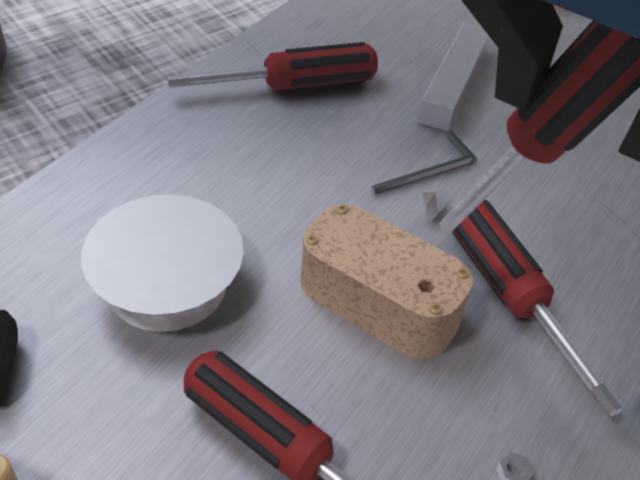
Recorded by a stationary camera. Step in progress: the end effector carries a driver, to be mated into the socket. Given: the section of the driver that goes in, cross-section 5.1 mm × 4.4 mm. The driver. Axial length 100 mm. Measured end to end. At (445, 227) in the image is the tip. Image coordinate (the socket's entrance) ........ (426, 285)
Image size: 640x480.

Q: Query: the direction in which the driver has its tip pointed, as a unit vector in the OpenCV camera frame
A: [-0.37, 0.49, 0.79]
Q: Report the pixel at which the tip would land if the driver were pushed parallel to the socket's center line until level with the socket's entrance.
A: (432, 278)
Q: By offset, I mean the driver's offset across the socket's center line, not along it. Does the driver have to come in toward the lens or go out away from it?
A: in
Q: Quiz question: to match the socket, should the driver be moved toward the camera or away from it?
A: Toward it
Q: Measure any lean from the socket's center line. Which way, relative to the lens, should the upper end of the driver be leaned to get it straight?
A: Away from the lens
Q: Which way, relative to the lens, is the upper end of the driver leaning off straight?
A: Toward the lens
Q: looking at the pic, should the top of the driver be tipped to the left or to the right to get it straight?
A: left
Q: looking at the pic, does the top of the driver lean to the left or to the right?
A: right
